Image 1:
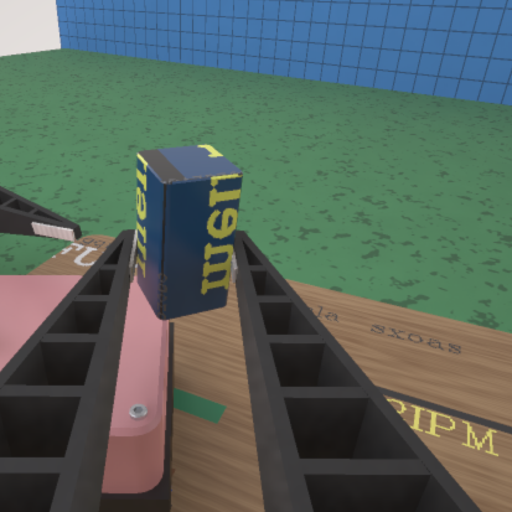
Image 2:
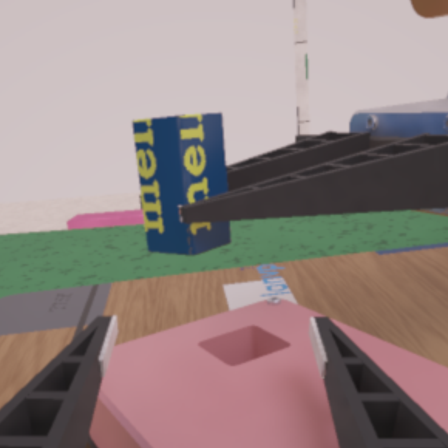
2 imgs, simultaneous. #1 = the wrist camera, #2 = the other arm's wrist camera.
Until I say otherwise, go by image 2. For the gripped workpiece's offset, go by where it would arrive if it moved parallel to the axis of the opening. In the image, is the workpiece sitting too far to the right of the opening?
No
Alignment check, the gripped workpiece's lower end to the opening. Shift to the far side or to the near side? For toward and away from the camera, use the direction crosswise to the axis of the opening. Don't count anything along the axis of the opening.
near side
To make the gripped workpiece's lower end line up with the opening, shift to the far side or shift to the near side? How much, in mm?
near side, 26.3 mm
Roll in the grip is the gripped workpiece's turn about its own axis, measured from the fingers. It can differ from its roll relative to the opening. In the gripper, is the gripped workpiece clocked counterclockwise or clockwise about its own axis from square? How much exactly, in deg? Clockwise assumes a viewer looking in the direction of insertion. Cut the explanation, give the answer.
counterclockwise, 23°
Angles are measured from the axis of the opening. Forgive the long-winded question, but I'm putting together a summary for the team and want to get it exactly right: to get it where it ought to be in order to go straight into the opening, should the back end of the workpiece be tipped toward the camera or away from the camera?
Toward
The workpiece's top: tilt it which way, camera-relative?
Toward the camera.
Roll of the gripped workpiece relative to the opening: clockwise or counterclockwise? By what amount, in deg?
counterclockwise, 23°
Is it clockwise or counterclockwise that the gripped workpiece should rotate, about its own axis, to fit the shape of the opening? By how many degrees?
clockwise, 23°
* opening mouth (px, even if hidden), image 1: [76, 349]
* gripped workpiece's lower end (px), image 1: [180, 293]
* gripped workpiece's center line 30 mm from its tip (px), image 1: [187, 181]
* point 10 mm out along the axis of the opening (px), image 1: [72, 320]
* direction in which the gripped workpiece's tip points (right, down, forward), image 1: [-0.05, 0.83, 0.56]
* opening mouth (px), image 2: [243, 344]
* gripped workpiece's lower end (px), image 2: [189, 247]
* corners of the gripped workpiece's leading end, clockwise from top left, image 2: [145, 252], [186, 239], [234, 242], [194, 256]
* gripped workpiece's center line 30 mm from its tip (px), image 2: [179, 134]
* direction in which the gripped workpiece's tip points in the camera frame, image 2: [0.08, 0.92, 0.38]
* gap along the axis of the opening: 20.0 mm
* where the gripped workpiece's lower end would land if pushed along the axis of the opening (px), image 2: [197, 312]
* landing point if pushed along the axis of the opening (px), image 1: [180, 354]
